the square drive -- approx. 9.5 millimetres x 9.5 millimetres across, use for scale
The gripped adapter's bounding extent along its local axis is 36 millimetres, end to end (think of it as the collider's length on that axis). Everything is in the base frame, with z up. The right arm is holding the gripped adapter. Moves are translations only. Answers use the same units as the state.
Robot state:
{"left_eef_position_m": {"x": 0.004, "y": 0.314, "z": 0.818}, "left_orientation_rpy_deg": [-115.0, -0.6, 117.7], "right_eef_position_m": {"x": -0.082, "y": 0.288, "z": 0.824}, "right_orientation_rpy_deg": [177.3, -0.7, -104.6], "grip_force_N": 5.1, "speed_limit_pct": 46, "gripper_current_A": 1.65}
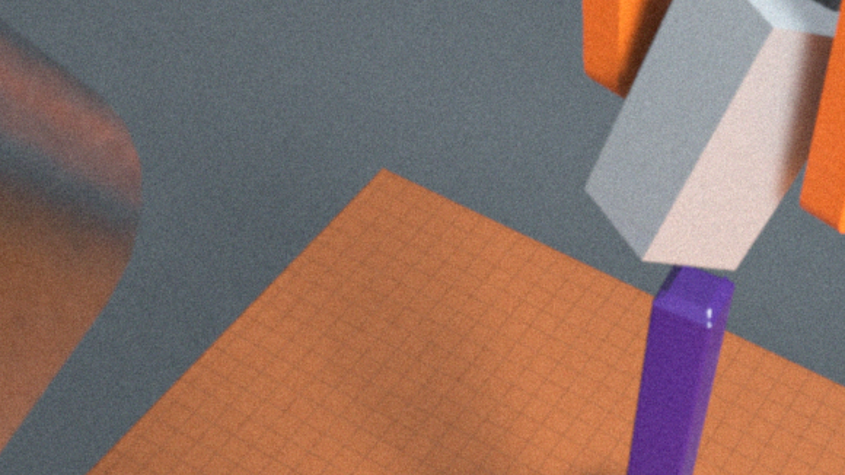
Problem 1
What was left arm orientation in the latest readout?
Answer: [-115.0, -0.6, 117.7]
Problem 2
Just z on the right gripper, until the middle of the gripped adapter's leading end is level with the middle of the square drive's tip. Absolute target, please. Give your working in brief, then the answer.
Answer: Now at {"x": -0.082, "y": 0.288, "z": 0.824}
Move by {"x": 0.000, "y": 0.000, "z": -0.030}
x: -0.082 + 0.000 = -0.082
y: 0.288 + 0.000 = 0.288
z: 0.824 - 0.030 = 0.794
Answer: {"x": -0.082, "y": 0.288, "z": 0.794}
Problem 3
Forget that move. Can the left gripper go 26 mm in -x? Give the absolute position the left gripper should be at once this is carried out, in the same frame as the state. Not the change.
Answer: {"x": -0.022, "y": 0.314, "z": 0.818}
